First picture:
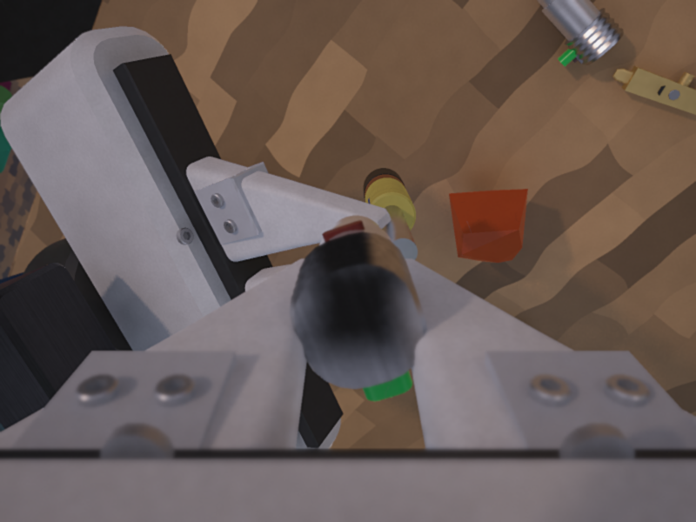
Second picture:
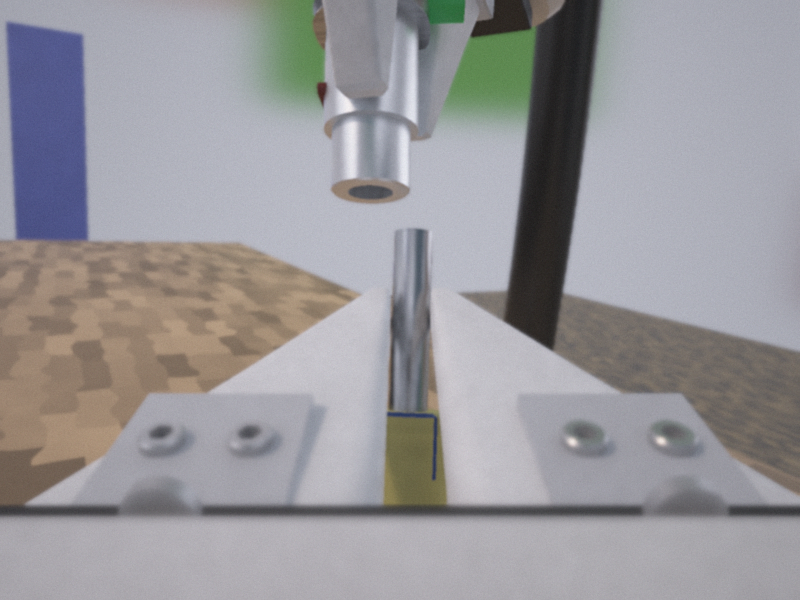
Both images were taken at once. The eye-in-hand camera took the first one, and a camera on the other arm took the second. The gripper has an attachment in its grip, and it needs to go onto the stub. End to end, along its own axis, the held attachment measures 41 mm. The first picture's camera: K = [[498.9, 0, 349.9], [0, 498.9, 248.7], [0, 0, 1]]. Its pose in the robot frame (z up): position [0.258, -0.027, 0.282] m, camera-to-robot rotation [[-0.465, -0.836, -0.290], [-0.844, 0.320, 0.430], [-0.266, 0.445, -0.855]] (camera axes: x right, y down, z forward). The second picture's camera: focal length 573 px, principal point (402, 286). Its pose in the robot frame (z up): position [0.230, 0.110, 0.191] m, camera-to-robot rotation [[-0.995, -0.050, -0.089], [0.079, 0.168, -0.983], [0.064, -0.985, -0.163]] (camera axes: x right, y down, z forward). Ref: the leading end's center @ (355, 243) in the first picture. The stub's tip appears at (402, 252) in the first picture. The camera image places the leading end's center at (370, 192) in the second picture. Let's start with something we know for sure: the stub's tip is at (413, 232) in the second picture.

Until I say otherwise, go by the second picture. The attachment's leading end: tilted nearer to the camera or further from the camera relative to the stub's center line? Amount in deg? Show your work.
Leading end at (370, 192)
10 mm back along its center line: (371, 133)
If it were straight, that would be at (373, 132)
The difference has a component of 0.4 px further from the camera
At about 2.52 px/mm, that's 0.4 / 2.52 = 0.2 mm
Its tail end leans asin(0.2 / 10) = 1° that way, so its leading end points nearer to the camera
=> 1 degree nearer
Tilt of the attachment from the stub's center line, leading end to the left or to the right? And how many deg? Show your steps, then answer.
Leading end at (370, 192)
10 mm back along its center line: (371, 133)
If it were straight, that would be at (373, 132)
The difference has a component of 2.2 px to the left
At about 6.2 px/mm, that's 2.2 / 6.2 = 0.4 mm
Its tail end leans asin(0.4 / 10) = 2° that way, so its leading end points to the right
=> 2 degrees right
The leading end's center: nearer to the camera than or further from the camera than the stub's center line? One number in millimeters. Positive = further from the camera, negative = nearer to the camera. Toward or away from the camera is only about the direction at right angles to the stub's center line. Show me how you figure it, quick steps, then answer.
The second picture: leading end at (370, 192), stub at (413, 232)
The first picture: leading end at (355, 243), stub at (402, 252)
Let g be the gap along the axis, d the offset away from the second picture's camera, and s the offset to the right in the second picture
s ≈ -7.4 mm
In the second picture it looks 6.1 mm out along the axis: 0.97 g - 0.23 d - 0.01 s = 6.1
In the first picture it looks -8.9 mm across the axis (right is positive): 0.99 d + 0.11 s = -8.9
Solving: g = 4.3 mm, d = -8.2 mm
=> -8.2
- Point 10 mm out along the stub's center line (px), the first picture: (407, 269)
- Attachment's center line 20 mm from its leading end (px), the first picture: (357, 276)
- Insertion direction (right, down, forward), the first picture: [0.00, -0.33, 0.94]
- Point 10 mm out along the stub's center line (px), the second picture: (415, 176)
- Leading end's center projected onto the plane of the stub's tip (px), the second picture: (369, 218)
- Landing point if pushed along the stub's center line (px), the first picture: (355, 237)
